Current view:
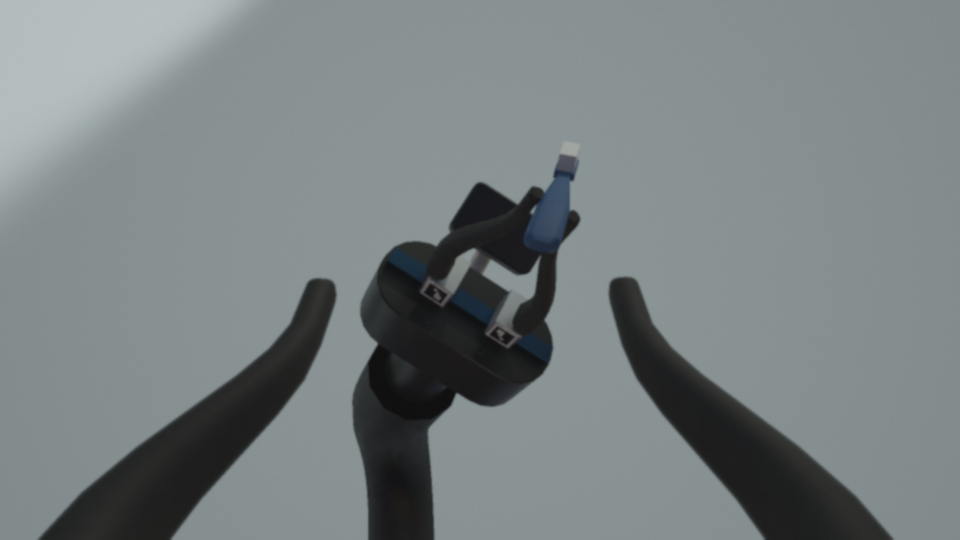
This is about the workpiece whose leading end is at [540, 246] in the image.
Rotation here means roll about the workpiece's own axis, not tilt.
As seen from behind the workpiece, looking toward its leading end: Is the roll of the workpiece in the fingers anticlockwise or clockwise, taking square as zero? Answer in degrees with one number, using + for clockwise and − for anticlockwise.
24
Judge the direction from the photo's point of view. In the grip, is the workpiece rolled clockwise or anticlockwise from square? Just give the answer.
Anticlockwise
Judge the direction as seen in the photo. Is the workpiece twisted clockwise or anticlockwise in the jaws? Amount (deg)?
24 degrees anticlockwise
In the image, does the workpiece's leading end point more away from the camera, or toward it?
Toward
